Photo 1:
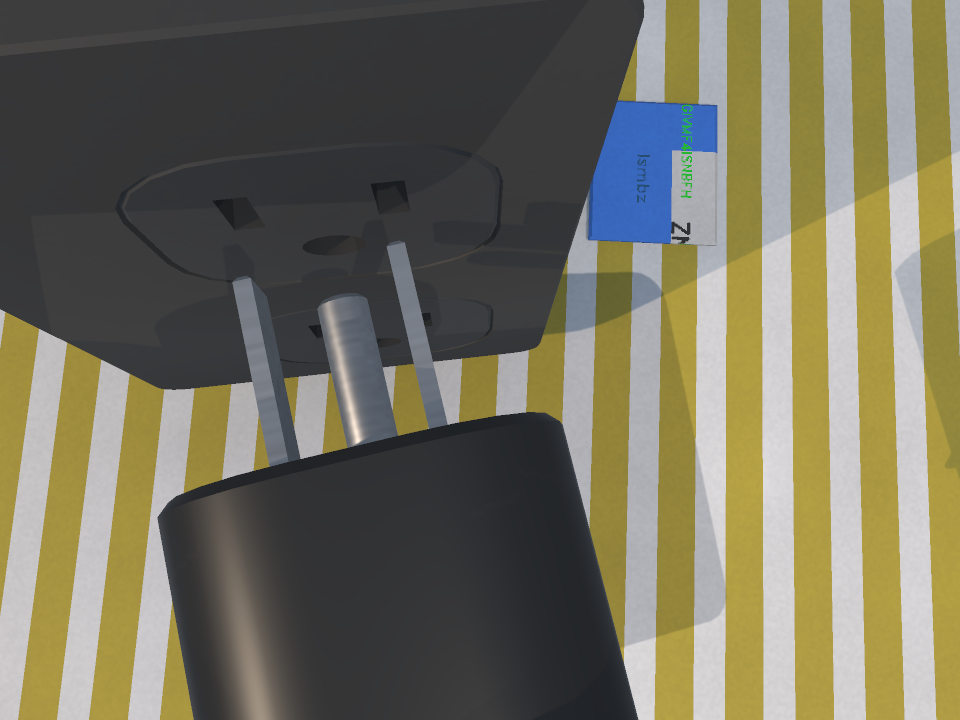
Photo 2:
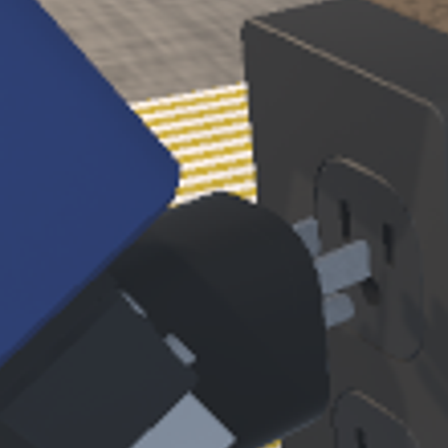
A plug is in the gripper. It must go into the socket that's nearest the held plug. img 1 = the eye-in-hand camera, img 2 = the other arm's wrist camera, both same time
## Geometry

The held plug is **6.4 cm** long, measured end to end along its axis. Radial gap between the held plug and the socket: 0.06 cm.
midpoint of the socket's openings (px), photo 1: x=325, y=225
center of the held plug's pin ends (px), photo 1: x=332, y=283
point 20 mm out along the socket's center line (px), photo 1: x=344, y=449
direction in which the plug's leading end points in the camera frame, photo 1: [-0.23, -0.96, 0.17]
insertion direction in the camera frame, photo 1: [-0.11, -0.98, 0.18]
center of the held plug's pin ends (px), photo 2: x=344, y=273
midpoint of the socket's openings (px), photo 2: x=368, y=259
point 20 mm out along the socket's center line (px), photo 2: x=267, y=293
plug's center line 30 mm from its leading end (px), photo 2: x=200, y=335
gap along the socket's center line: 0.5 cm
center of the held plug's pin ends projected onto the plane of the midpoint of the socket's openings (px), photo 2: x=369, y=265
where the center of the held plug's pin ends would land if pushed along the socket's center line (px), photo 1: x=327, y=229

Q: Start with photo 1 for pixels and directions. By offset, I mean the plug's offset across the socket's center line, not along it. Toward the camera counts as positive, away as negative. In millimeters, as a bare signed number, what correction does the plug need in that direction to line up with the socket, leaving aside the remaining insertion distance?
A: 1

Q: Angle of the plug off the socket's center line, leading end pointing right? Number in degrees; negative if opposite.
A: -7.0

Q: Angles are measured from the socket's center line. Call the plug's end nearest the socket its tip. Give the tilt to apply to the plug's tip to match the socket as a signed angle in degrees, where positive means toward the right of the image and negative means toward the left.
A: +7.0°

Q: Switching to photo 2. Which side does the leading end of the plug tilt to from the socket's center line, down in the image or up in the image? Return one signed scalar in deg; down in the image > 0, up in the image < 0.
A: -3.9

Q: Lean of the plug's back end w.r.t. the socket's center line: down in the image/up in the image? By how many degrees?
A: down, 3.9 degrees
